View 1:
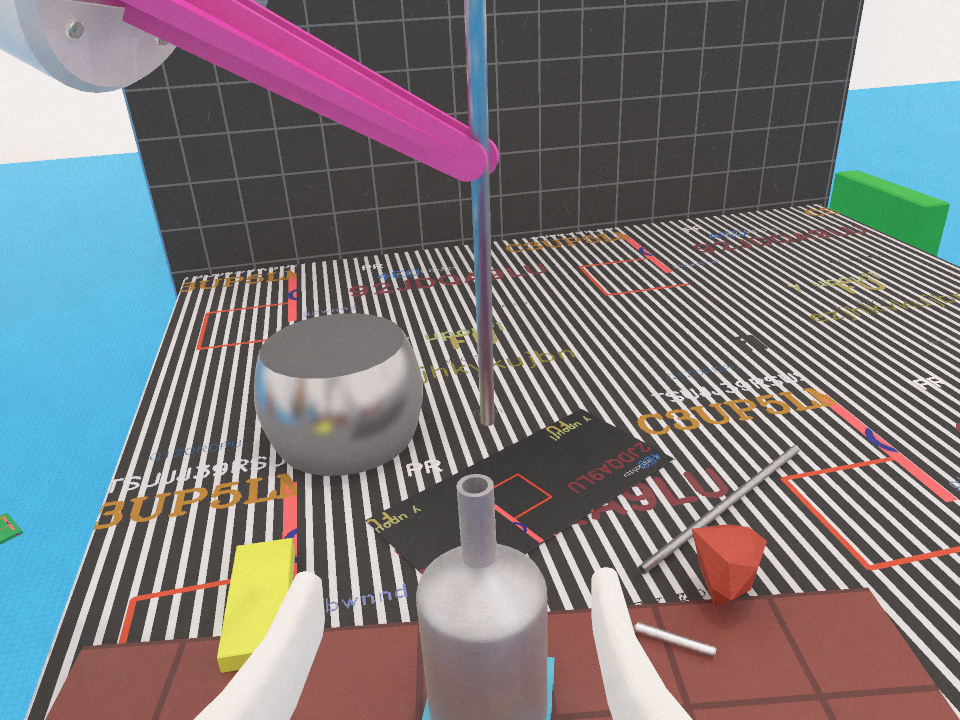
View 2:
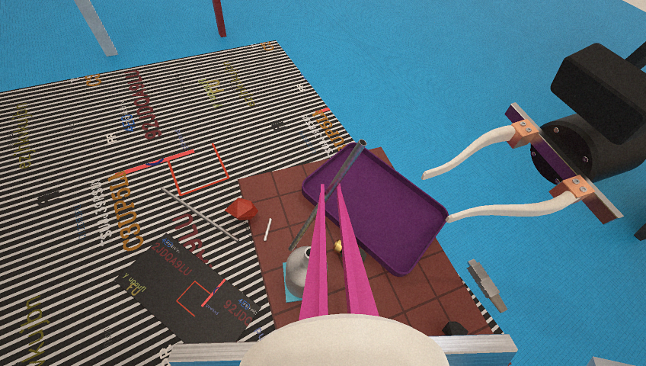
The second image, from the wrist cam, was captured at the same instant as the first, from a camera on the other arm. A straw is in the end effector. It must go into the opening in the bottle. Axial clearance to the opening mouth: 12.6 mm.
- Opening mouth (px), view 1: [475, 485]
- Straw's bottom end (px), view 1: [487, 420]
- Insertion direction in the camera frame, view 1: [0.04, 0.88, 0.47]
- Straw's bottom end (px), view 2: [290, 248]
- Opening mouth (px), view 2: [310, 252]
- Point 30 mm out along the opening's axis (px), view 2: [313, 241]
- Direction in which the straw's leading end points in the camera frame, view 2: [-0.36, 0.58, 0.73]
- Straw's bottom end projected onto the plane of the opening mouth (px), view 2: [290, 253]
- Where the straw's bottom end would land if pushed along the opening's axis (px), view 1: [488, 450]
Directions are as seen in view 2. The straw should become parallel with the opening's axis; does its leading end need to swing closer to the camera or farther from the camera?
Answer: Farther
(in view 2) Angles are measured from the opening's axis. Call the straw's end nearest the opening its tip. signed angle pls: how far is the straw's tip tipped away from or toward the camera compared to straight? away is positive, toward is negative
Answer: -7.4°
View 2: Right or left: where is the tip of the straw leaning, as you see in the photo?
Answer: left
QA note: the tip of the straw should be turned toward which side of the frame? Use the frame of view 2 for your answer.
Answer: Right
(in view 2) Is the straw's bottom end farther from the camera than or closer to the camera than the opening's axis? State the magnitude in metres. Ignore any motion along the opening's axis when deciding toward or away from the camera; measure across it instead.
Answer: 0.0038 m closer
